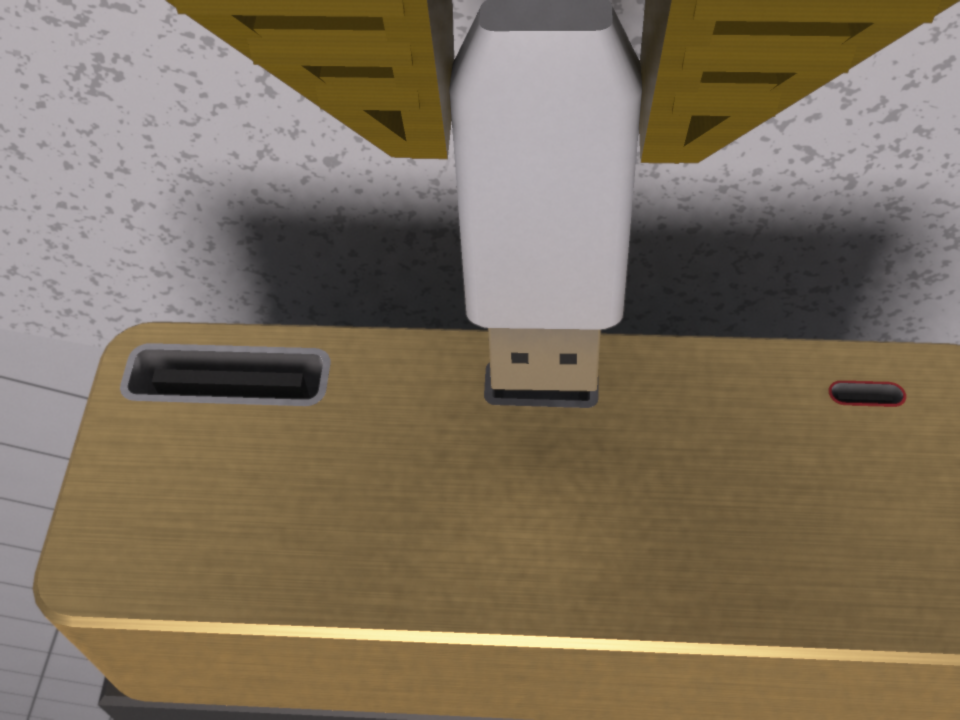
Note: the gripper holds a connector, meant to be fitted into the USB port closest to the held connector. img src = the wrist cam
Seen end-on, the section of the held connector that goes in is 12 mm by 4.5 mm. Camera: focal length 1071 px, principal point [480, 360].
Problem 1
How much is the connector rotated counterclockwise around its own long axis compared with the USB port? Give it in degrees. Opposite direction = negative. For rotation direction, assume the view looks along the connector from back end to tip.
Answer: 0.0
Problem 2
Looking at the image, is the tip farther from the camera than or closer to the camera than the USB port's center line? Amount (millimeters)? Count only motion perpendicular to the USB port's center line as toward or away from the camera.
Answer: closer, 5.6 mm
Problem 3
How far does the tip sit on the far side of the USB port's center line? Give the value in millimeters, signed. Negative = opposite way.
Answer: -5.6
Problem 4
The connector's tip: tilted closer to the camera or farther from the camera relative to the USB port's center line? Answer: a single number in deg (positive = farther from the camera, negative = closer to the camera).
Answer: -6.6
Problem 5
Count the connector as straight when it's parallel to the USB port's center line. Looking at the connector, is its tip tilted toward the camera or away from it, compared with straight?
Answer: toward
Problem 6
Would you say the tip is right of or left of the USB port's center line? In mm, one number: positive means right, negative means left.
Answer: 0.3
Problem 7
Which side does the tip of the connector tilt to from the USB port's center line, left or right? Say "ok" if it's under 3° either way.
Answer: ok
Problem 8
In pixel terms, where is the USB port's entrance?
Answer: [541, 383]
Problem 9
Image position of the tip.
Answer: [544, 376]
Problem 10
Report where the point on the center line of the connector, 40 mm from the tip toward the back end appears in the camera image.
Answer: [545, 80]
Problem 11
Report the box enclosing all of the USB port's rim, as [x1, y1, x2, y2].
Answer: [492, 366, 590, 401]
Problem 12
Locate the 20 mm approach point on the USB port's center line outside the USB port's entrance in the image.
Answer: [544, 285]
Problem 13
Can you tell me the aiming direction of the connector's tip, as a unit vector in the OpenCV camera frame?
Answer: [0.04, 0.65, 0.76]
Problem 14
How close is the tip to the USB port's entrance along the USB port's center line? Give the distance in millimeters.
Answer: 10.4 mm
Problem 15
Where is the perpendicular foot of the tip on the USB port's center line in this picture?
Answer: [543, 336]
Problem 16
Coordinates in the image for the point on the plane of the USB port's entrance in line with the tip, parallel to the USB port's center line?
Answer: [542, 422]
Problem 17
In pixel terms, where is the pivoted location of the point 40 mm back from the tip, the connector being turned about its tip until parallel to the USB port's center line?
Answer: [554, 115]
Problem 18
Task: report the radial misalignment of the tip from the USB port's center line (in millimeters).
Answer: 5.6 mm
